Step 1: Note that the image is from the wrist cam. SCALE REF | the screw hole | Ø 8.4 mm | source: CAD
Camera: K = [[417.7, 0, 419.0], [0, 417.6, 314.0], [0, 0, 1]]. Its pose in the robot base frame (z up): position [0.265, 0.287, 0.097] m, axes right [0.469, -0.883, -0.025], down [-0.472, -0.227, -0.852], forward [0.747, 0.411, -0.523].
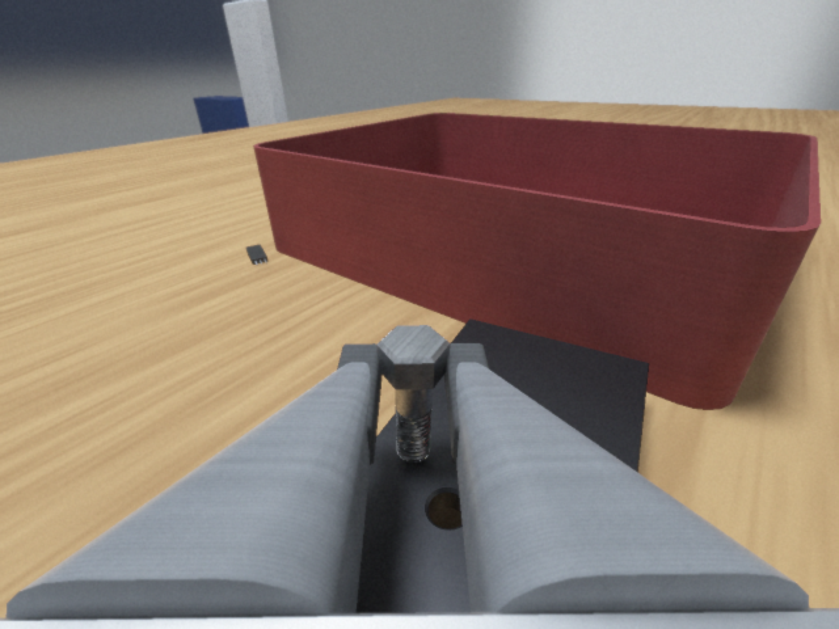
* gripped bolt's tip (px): (413, 449)
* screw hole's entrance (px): (448, 507)
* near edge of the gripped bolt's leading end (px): (413, 463)
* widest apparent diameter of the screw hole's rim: 40 px
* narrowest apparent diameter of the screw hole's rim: 36 px
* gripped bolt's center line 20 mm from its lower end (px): (413, 383)
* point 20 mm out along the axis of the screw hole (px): (449, 441)
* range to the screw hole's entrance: 9.6 cm
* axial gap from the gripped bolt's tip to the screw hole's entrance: 2 mm
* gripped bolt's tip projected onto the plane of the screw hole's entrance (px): (413, 456)

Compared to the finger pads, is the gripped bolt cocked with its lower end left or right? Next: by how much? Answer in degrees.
0 deg

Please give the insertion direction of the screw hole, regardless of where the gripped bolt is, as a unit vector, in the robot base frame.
[0.00, 0.00, -1.00]

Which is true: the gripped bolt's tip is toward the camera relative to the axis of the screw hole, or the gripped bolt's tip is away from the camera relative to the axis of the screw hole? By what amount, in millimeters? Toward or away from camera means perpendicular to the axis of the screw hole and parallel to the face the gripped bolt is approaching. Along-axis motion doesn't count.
13 mm away

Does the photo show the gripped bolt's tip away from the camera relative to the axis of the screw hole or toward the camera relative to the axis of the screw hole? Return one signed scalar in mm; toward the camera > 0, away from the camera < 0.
-13

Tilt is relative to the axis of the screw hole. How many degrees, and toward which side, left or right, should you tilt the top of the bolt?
2 degrees, left

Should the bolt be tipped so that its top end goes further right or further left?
left

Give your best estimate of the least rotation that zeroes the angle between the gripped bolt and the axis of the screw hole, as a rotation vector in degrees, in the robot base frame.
[-1, -1, 0]

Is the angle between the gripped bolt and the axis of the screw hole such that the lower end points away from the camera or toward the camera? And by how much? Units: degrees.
0 deg

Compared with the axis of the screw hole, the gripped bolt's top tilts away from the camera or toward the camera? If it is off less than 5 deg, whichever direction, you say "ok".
ok
